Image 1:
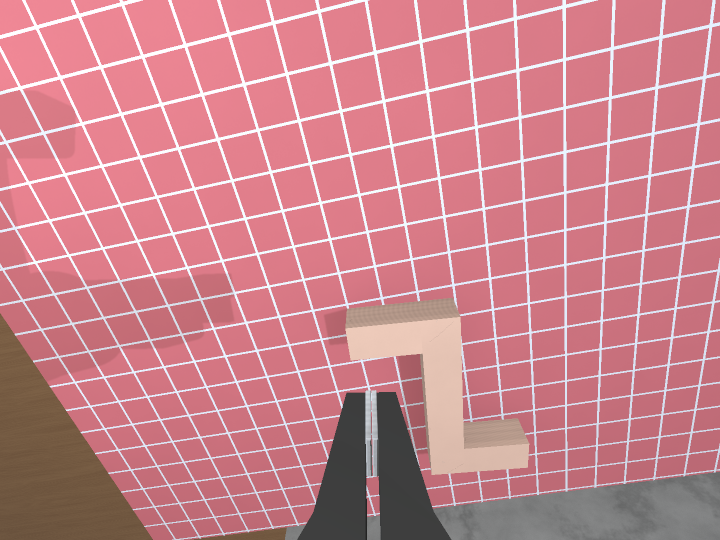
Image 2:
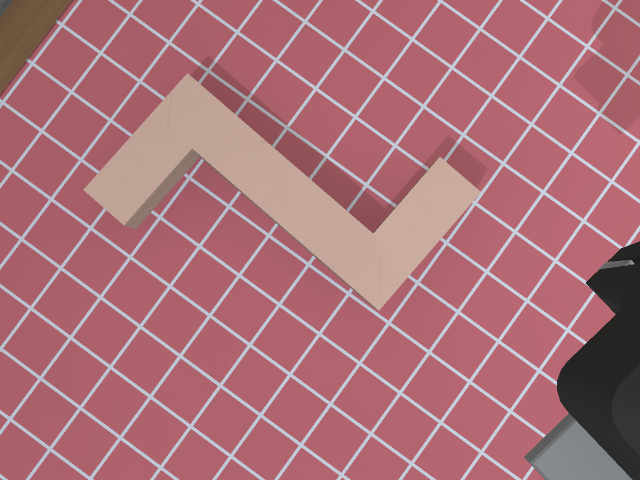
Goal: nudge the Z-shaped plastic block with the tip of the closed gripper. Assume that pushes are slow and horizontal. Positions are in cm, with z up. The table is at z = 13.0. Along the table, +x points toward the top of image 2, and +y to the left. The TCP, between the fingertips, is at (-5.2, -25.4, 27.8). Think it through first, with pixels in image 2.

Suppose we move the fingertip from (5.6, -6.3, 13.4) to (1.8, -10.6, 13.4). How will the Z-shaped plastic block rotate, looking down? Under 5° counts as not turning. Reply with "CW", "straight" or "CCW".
Center of mass: (283, 194)
Path: (141, 75) to (224, 147)
Looking along the push, its line passes 0.1 cm right of the center of mass.
That leaves almost no lever to turn it.
Answer: straight
